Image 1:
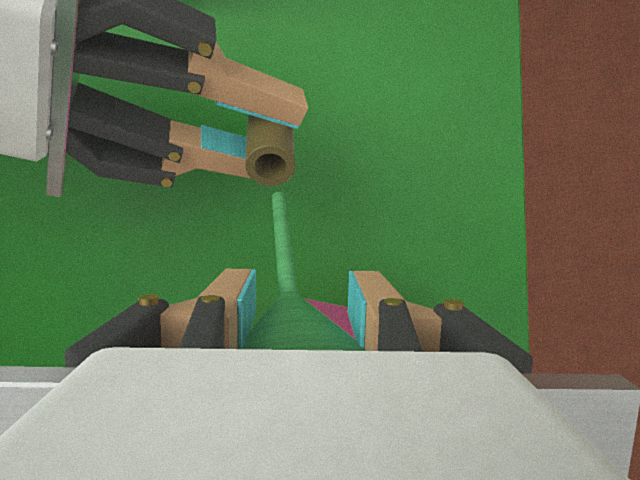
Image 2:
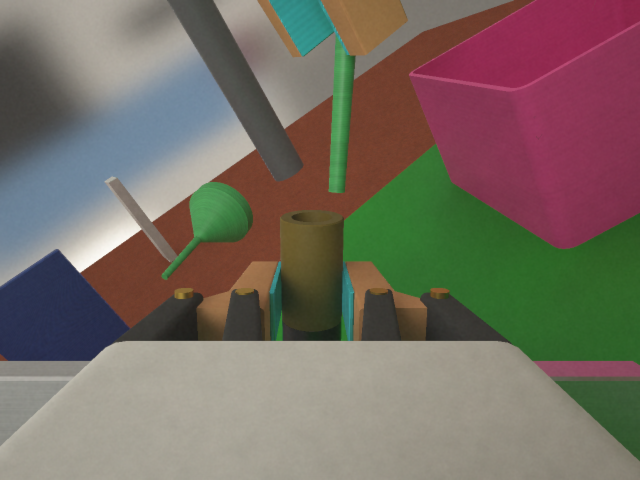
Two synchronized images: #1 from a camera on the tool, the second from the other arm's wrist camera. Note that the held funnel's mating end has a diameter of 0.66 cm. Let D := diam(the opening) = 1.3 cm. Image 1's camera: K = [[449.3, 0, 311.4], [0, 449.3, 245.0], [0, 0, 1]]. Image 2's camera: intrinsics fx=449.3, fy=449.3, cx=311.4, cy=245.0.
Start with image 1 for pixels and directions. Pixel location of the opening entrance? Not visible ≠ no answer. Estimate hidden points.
(270, 166)

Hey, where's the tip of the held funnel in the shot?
(278, 196)

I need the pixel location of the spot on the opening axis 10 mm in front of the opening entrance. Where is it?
(270, 182)

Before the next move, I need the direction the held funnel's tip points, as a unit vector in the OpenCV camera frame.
[-0.12, -0.77, 0.62]

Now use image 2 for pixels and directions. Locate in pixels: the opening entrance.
(311, 216)

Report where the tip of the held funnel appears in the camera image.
(336, 191)

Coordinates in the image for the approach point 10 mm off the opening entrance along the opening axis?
(311, 185)

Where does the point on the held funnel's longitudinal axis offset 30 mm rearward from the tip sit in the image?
(342, 95)

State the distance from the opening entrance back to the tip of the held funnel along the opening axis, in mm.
7 mm

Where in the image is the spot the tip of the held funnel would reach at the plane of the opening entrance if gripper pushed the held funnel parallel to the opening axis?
(336, 212)

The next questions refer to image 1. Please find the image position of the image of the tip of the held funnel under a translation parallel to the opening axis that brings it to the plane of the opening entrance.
(277, 186)

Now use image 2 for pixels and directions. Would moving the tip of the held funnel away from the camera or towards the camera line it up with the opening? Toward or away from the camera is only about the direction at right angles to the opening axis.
towards

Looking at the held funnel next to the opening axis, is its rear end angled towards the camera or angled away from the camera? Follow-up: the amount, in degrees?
away, 5 degrees

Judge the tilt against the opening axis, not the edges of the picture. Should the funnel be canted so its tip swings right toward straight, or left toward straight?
Right

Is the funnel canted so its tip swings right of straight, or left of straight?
Left

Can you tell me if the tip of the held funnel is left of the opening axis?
no

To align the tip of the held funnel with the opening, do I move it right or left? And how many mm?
left, 8 mm
